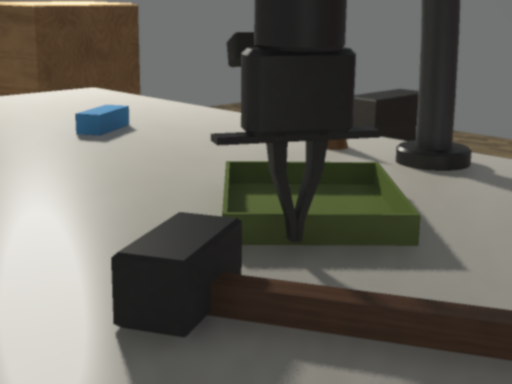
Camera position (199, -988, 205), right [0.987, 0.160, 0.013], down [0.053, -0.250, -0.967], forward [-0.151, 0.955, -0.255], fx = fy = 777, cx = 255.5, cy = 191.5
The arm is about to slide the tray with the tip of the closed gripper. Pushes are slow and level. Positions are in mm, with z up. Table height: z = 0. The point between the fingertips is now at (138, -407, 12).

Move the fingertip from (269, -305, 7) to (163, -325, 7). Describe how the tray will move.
It slides, and turns clockwise by about 20° (seen from above).
